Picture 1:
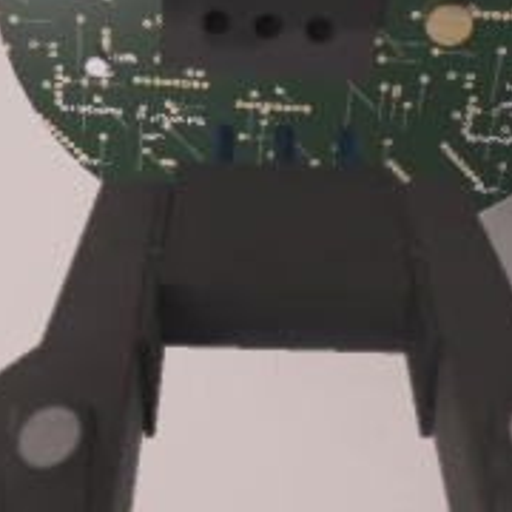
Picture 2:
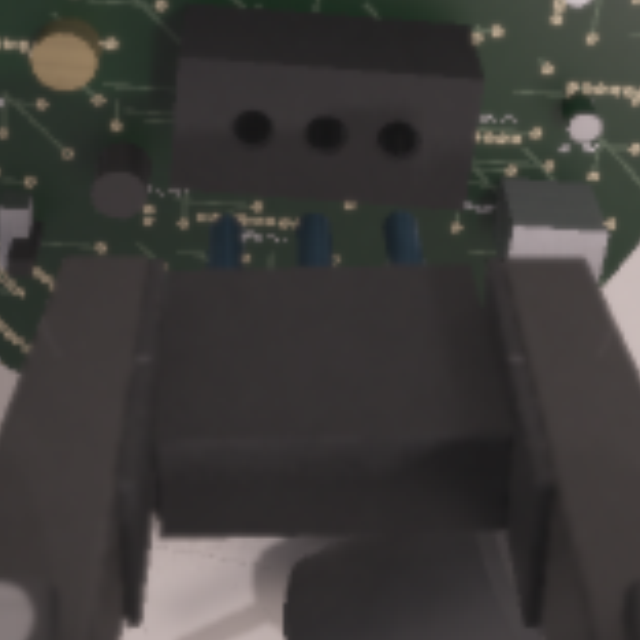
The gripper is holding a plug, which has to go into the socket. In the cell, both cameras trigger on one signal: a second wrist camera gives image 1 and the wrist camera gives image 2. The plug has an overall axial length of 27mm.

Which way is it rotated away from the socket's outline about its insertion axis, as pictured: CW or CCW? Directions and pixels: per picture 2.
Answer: CCW

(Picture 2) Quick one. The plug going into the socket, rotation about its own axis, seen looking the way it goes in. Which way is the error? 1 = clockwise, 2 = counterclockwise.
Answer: 2

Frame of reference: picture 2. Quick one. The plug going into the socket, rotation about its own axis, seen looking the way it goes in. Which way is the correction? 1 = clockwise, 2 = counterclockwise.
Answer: 1

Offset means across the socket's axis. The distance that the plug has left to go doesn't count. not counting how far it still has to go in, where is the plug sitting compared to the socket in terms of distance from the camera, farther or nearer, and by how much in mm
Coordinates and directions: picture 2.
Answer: nearer, 4 mm

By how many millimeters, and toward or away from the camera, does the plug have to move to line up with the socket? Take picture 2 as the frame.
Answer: 4 mm away from the camera.

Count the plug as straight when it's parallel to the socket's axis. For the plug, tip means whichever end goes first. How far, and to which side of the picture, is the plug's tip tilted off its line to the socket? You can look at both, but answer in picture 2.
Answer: 2° to the left

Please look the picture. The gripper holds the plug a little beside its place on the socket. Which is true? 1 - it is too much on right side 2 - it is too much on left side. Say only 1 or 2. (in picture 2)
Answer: 2

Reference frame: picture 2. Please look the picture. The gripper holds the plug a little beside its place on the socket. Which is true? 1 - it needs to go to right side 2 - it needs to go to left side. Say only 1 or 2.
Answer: 1

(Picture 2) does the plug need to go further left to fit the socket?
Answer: no
